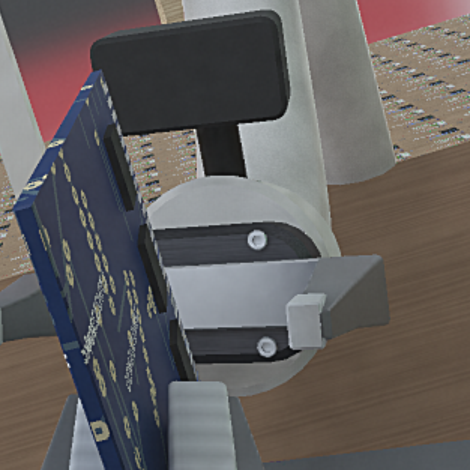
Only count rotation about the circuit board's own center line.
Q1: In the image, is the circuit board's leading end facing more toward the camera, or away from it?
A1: away
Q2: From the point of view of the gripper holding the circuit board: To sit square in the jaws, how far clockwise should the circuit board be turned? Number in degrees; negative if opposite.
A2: +17
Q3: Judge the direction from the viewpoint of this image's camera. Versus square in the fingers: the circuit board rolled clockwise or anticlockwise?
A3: anticlockwise
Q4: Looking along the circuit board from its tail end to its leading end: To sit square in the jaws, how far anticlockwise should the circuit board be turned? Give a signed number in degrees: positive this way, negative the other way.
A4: -17
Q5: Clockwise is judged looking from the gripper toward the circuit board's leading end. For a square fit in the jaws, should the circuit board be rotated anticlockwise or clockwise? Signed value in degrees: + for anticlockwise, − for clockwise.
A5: -17
